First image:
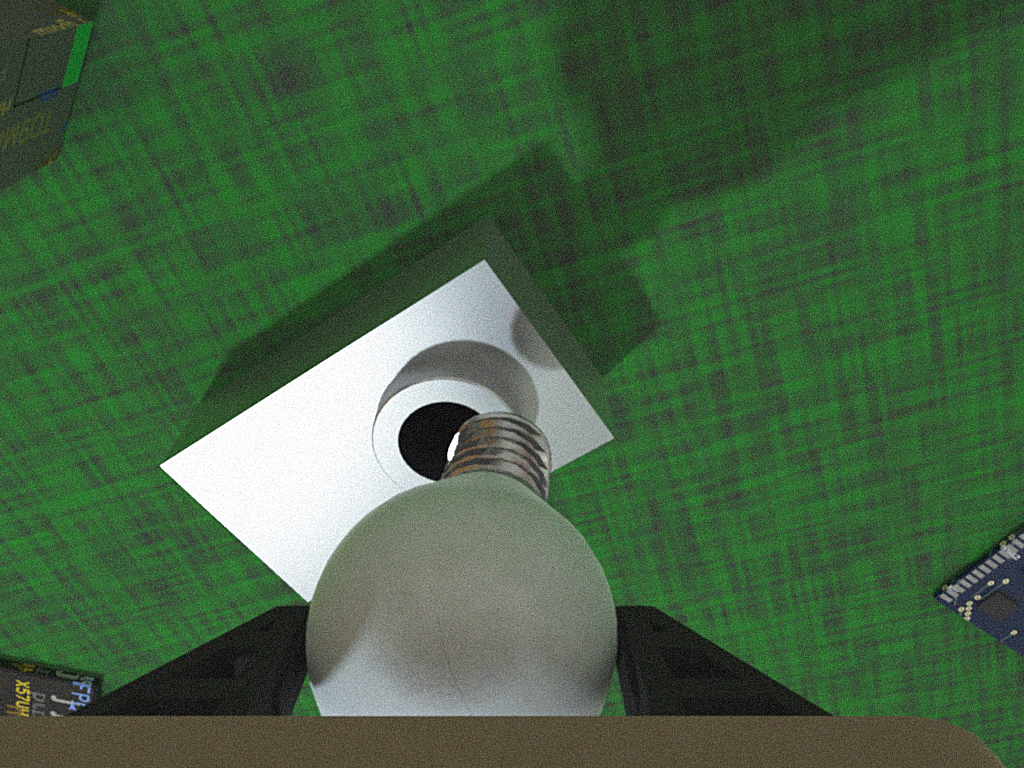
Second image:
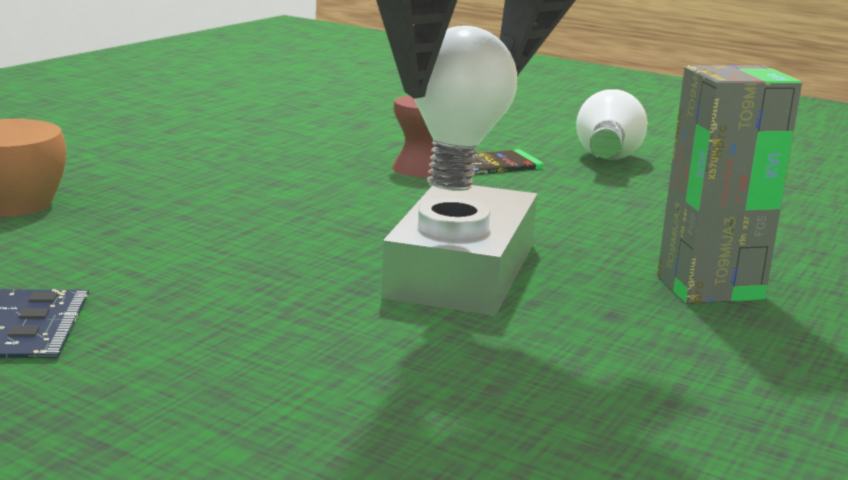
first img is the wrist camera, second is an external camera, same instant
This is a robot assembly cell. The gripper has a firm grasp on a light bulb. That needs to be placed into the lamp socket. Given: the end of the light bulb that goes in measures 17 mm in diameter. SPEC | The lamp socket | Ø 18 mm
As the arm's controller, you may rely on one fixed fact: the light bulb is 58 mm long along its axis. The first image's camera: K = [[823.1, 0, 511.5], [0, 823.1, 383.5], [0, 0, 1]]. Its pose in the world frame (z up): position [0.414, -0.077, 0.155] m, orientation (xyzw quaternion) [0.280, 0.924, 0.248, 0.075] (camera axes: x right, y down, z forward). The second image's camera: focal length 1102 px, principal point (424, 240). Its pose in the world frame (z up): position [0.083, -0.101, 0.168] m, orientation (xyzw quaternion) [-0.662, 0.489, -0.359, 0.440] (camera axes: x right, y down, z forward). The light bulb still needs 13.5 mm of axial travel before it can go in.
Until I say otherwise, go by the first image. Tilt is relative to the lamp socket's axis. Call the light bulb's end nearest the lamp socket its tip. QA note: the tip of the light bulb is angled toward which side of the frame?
Right

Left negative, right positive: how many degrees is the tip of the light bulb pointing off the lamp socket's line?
6°

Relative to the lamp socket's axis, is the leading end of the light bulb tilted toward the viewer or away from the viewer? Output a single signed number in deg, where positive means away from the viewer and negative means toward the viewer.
-1

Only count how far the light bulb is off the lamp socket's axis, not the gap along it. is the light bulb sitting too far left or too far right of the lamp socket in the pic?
too far right

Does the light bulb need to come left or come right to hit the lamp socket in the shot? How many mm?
Left, 10 mm

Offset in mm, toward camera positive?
8 mm

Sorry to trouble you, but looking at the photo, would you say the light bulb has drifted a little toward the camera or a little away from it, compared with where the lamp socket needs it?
toward
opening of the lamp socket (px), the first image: (446, 443)
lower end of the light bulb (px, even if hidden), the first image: (502, 451)
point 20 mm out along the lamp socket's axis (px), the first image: (438, 512)
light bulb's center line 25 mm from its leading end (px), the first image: (479, 555)
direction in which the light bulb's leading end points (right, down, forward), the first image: [0.11, -0.50, 0.86]
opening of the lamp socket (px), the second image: (454, 209)
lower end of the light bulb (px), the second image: (449, 185)
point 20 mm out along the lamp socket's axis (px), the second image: (457, 159)
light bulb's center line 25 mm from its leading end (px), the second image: (458, 118)
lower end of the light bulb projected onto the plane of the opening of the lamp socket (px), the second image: (447, 220)
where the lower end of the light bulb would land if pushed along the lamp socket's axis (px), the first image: (502, 408)

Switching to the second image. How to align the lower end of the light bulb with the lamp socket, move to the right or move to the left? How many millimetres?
2 mm right

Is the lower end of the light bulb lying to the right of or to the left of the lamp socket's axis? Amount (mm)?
2 mm left

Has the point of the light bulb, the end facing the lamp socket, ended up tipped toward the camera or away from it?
Toward the camera

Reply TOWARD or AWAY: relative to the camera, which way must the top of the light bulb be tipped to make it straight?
TOWARD
